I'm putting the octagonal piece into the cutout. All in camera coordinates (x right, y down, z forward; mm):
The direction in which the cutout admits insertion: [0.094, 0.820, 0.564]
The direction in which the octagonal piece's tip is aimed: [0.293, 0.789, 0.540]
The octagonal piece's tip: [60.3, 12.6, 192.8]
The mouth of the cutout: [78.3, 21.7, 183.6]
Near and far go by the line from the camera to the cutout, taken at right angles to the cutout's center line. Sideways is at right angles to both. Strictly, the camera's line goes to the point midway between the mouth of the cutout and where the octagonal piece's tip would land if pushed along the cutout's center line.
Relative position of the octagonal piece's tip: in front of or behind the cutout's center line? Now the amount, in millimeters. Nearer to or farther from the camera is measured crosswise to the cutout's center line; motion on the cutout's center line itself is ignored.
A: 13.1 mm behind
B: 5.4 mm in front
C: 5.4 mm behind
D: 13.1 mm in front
C

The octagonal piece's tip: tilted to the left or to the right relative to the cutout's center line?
Right

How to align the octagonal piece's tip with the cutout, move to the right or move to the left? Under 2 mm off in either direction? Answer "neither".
Right
